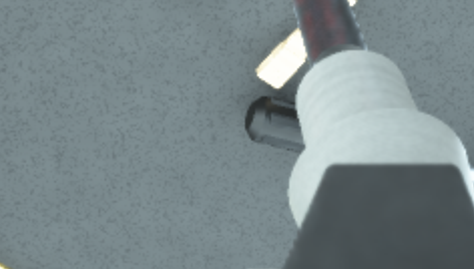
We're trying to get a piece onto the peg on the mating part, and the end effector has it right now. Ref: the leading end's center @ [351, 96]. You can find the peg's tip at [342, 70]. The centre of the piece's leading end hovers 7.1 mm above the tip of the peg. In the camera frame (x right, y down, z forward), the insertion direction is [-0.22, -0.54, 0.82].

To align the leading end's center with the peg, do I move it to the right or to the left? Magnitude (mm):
0.0 mm
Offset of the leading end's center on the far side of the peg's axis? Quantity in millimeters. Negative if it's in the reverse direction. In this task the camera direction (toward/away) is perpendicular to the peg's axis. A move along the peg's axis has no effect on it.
0.0
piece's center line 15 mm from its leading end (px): [372, 160]
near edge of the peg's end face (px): [334, 45]
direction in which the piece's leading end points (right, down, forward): [-0.22, -0.54, 0.82]
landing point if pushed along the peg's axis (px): [342, 70]
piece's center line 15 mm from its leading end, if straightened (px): [372, 160]
